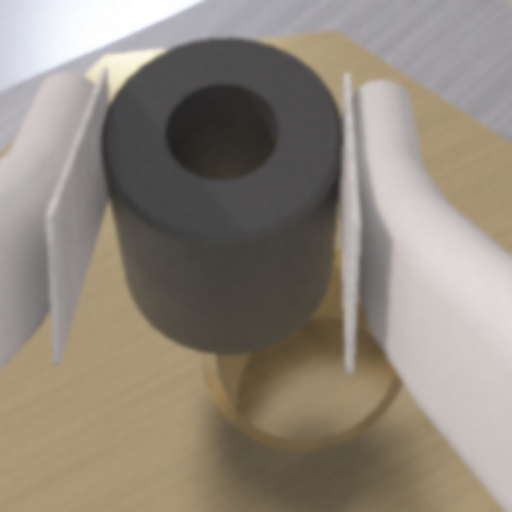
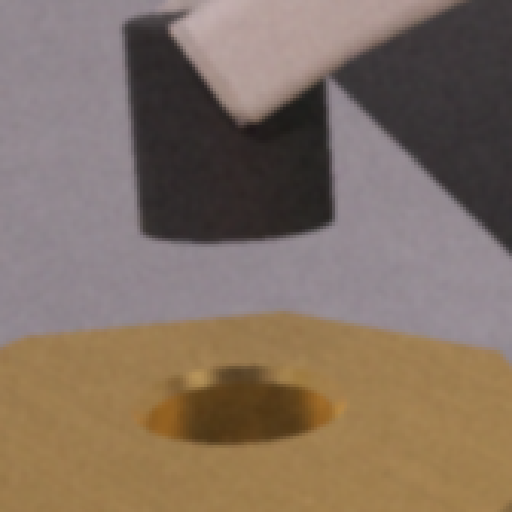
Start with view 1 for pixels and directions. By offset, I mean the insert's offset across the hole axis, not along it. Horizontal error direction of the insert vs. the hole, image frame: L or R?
L

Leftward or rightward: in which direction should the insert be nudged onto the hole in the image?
Rightward

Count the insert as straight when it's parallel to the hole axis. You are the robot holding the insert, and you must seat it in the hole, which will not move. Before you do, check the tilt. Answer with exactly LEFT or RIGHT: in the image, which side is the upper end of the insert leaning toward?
RIGHT

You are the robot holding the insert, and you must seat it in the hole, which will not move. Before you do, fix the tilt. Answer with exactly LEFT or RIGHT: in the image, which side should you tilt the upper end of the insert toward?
LEFT
